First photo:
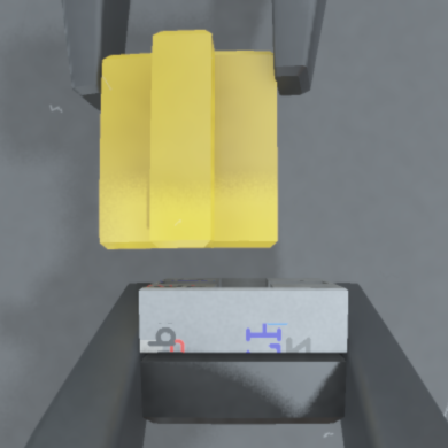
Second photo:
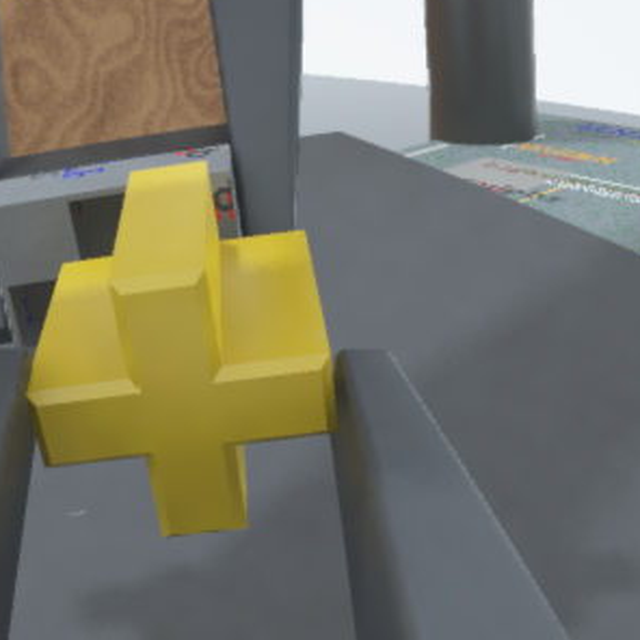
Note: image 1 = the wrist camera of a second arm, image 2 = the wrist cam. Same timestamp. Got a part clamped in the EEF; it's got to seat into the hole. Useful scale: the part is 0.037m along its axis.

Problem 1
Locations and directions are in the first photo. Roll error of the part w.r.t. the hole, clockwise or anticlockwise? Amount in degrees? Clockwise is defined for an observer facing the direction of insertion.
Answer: 0°
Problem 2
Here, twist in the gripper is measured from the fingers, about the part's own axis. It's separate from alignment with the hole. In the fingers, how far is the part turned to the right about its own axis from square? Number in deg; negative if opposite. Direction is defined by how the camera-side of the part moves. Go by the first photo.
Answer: 9
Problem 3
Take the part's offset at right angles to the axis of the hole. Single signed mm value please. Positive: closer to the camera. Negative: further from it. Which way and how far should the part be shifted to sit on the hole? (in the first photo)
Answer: -5
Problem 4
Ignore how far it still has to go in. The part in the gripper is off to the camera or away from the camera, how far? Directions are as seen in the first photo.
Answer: To the camera, 5 mm.
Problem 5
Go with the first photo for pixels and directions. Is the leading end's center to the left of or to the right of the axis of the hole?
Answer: Left
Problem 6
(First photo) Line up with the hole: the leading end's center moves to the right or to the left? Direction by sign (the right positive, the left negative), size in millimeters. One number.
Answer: 10
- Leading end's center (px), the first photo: x=189, y=247
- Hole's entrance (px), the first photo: x=243, y=282
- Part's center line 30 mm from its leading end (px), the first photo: x=190, y=91
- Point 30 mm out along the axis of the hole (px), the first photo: x=243, y=130
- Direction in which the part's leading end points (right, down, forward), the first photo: [0.00, 0.99, 0.14]
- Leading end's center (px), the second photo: x=188, y=276
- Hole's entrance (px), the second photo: x=125, y=301
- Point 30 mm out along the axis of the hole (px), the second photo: x=108, y=408
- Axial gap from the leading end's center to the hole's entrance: 7 mm
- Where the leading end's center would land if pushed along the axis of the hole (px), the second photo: x=189, y=256
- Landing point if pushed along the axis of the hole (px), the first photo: x=189, y=283
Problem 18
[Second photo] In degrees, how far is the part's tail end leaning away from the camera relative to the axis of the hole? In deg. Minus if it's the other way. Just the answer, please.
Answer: 0
